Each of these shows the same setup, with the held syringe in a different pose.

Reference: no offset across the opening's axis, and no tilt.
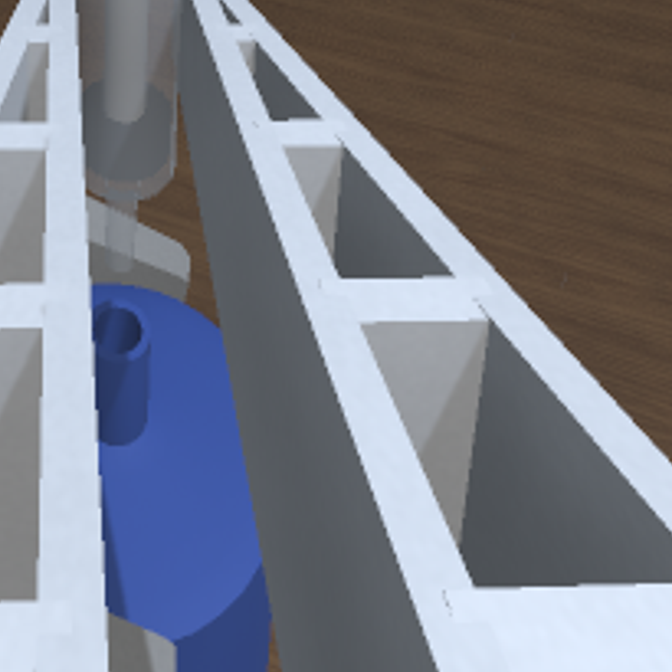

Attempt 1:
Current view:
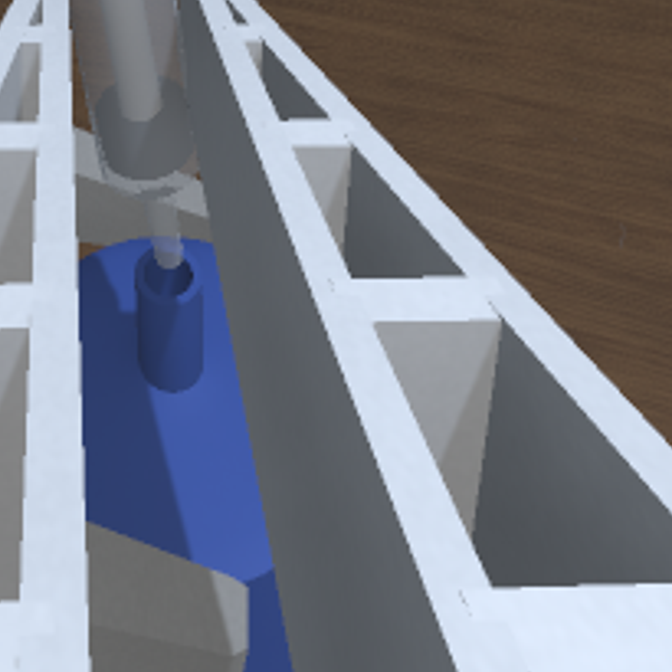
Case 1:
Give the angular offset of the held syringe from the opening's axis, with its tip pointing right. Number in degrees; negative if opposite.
+7

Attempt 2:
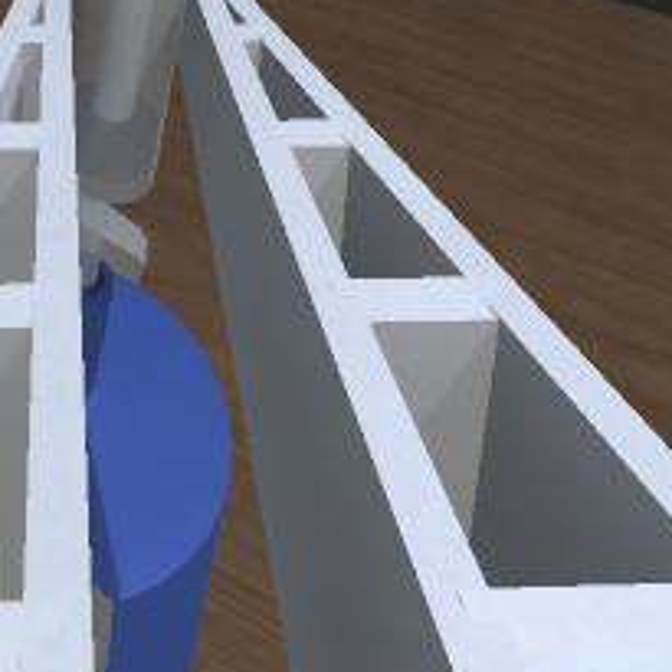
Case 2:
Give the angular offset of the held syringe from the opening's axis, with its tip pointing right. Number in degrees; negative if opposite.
0

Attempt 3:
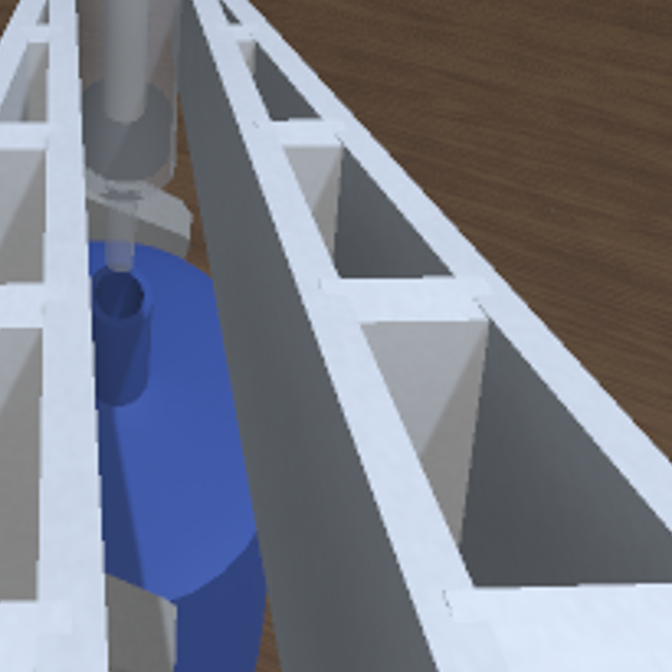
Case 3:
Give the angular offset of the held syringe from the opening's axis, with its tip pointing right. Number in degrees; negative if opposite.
0

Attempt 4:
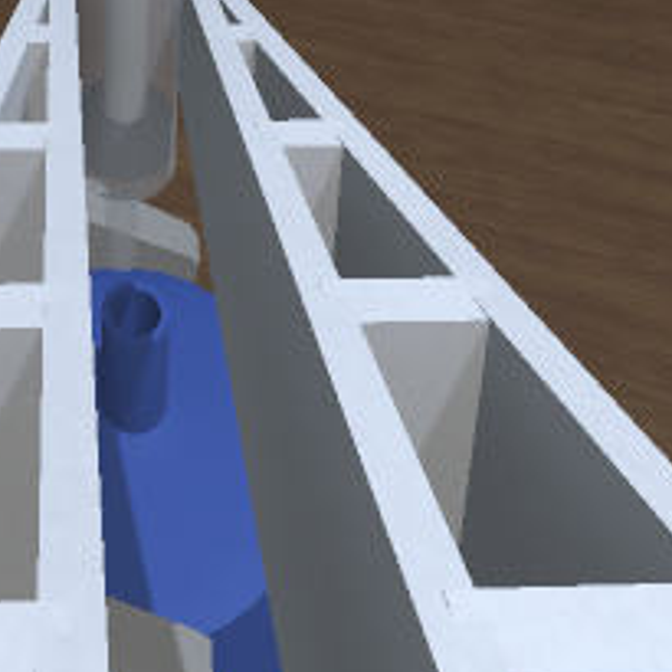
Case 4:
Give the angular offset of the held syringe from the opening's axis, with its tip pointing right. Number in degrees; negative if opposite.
0

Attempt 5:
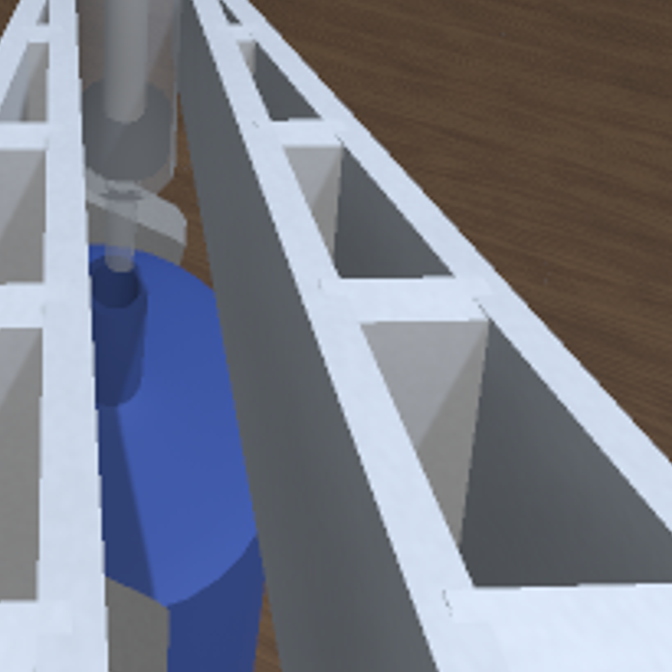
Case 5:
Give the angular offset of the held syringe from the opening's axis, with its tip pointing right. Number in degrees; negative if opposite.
+2

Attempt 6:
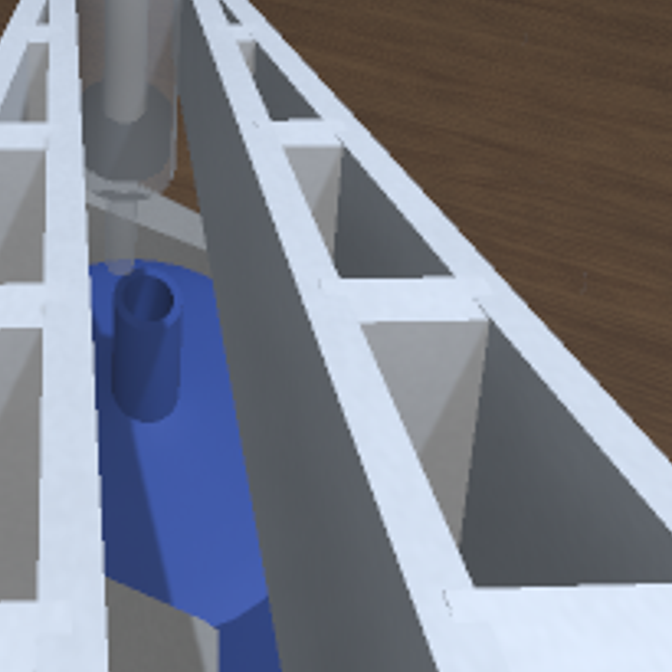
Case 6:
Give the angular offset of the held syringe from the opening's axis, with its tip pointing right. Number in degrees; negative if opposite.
0
